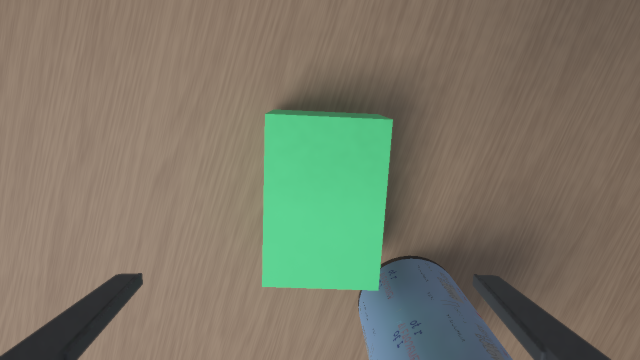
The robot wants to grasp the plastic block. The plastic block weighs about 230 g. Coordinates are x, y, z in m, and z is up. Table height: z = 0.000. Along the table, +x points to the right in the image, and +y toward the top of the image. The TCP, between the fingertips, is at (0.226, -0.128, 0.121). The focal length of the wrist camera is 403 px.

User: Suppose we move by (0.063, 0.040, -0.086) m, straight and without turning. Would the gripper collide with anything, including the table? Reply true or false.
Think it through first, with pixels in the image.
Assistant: Path of the gripper's tip: (309, 278) to (431, 130)
Height above the table: 0.121 m to 0.035 m
After 0.101 m, a finger hits the plastic block at (312, 143).
Answer: true
